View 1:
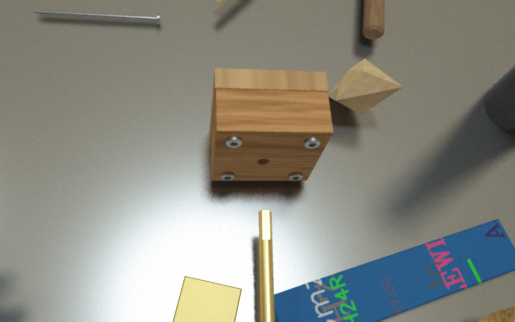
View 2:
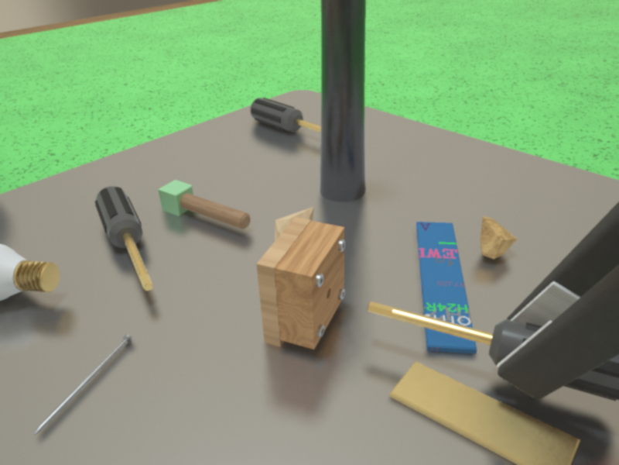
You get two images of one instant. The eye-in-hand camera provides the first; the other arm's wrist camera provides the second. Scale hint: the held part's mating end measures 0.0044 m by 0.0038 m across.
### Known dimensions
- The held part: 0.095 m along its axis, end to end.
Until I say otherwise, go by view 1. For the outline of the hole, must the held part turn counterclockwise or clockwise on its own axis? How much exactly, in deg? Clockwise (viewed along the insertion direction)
Can't tell exactly from this view: somewhere between 18 degrees clockwise and 15 degrees counterclockwise. I'd look again from closer, or from another side.
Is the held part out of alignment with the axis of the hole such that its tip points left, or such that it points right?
Right
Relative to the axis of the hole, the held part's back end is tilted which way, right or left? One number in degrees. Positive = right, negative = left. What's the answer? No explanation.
-2
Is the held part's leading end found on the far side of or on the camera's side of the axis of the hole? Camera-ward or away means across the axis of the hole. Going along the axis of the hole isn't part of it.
Far side
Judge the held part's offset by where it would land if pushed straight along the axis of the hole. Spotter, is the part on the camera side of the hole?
No
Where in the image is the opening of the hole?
(263, 161)
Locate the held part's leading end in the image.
(265, 211)
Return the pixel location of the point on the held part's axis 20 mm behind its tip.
(266, 272)
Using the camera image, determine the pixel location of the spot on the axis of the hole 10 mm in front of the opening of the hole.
(265, 188)
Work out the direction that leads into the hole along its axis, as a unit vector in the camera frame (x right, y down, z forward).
[-0.06, -0.90, 0.43]
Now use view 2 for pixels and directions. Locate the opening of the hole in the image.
(328, 293)
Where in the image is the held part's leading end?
(369, 306)
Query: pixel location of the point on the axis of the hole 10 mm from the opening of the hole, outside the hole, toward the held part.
(351, 299)
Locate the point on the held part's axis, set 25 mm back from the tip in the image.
(430, 323)
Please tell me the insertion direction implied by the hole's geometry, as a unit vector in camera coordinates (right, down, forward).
[-0.92, -0.19, 0.34]
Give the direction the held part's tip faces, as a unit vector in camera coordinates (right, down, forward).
[-0.91, -0.21, 0.37]
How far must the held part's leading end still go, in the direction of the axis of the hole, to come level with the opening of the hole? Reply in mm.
17.3 mm
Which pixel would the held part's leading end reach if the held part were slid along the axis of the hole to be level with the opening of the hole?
(328, 296)
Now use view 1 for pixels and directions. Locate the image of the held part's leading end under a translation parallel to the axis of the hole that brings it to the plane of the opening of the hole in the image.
(261, 163)
